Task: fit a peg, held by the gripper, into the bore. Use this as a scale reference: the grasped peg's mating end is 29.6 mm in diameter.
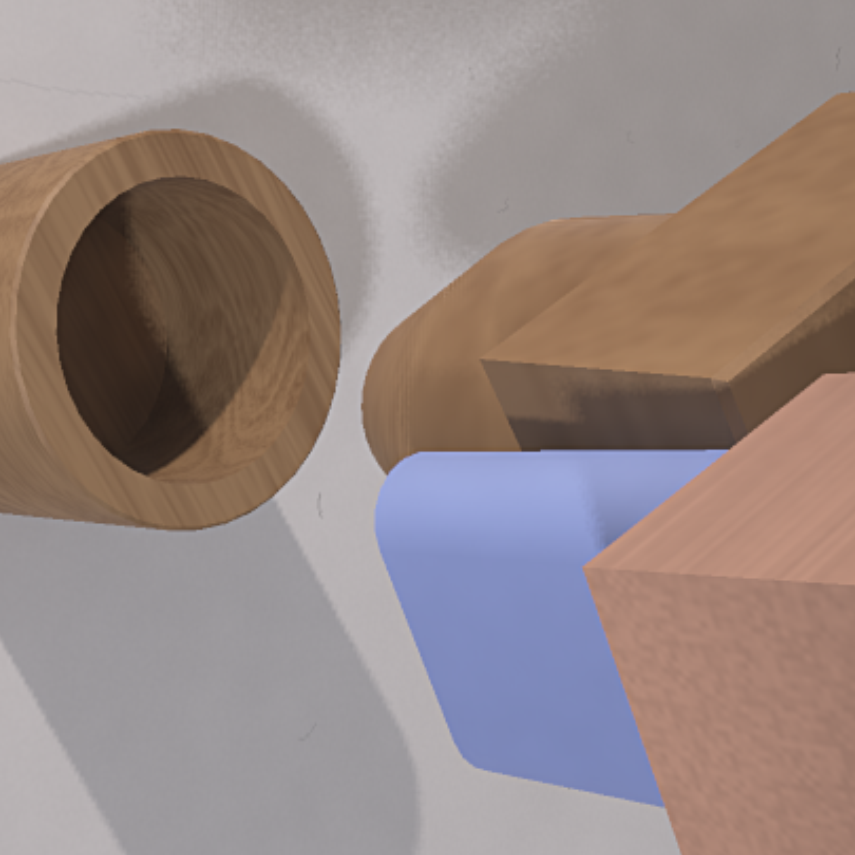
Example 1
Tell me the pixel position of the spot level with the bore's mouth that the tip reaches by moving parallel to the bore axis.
[193, 403]

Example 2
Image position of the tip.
[440, 402]

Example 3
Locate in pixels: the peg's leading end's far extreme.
[515, 400]

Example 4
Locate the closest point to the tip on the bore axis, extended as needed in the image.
[439, 317]

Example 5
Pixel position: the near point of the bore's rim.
[56, 333]

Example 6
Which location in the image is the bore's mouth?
[190, 331]

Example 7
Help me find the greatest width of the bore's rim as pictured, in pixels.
308 px

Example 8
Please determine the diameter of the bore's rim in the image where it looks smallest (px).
251 px

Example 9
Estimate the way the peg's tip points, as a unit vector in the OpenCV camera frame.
[-0.53, -0.13, 0.84]

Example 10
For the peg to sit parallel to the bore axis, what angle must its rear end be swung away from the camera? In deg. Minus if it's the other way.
9

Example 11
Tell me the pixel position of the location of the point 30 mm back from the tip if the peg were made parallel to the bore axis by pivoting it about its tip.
[739, 402]

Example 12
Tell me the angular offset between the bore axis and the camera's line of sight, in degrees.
35°

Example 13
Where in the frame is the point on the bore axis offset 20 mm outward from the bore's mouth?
[318, 324]

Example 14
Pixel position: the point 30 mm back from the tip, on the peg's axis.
[693, 434]

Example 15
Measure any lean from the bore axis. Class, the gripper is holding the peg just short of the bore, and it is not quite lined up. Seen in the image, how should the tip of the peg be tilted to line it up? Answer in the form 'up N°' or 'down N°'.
down 4°

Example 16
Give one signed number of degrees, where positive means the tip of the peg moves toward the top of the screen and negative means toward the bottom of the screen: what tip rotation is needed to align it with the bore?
-4
